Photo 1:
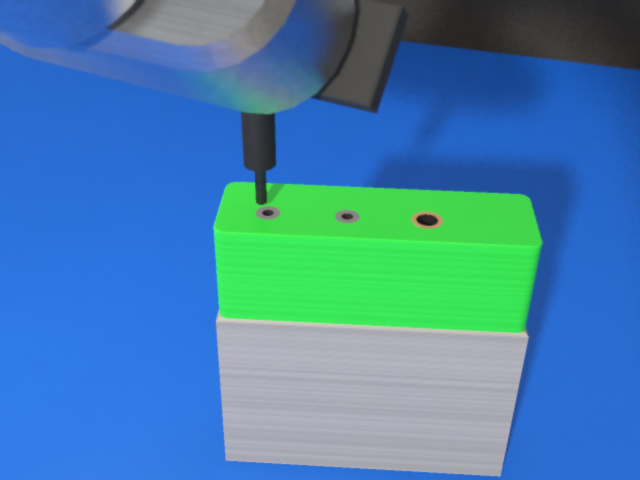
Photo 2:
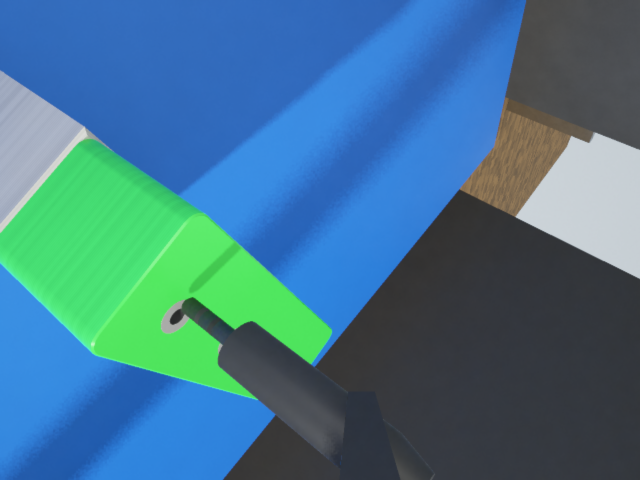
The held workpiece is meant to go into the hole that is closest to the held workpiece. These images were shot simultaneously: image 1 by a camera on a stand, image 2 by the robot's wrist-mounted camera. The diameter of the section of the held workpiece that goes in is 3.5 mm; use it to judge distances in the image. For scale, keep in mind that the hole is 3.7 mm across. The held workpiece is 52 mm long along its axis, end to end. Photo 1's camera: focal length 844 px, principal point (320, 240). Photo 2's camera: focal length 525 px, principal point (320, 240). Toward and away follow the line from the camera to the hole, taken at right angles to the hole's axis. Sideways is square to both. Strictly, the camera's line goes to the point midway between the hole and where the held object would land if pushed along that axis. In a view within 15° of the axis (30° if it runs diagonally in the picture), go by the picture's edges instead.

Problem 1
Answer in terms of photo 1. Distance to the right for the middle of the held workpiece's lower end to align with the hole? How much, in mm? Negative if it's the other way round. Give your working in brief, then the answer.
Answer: Tip at (261, 203), hole at (268, 212)
Gap along the axis ≈ 1.5 mm
Pushed straight in, it lands at (261, 207)
Its miss has a component of 6.3 px to the left
Scale that way ≈ 3.21 px/mm
Offset = 6.3 / 3.21 = 2.0 mm
Answer: 2.0
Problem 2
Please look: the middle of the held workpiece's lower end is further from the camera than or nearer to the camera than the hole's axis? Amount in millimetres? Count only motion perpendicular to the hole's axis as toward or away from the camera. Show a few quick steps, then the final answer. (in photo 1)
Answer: Photo 1: tip at (261, 203), hole at (268, 212)
Photo 2: tip at (186, 303), hole at (177, 316)
Let g be the gap along the axis, d the offset away from photo 1's camera, and s the offset to the right in photo 1
s ≈ -2.0 mm
In photo 1 it looks 3.1 mm out along the axis: 0.84 g + 0.54 d = 3.1
In photo 2 it looks -2.9 mm across the axis (down is positive): -0.97 d - 0.26 s = -2.9
Solving: g = 1.4 mm, d = 3.5 mm
Answer: Further, 3.5 mm
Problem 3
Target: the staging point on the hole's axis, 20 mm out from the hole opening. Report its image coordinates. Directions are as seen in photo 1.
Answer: (266, 156)
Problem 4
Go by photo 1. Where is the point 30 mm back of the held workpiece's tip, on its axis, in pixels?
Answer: (258, 115)
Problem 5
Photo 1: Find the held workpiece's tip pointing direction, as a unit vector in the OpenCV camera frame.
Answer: [-0.01, 0.83, 0.56]
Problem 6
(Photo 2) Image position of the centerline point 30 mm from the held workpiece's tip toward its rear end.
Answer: (306, 399)
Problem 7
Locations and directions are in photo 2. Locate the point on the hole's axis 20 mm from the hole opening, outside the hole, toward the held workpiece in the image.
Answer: (250, 377)
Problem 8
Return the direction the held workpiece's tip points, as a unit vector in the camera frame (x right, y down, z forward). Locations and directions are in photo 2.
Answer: [-0.77, -0.47, 0.44]
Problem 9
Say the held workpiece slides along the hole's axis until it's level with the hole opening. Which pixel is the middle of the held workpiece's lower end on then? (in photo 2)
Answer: (181, 299)
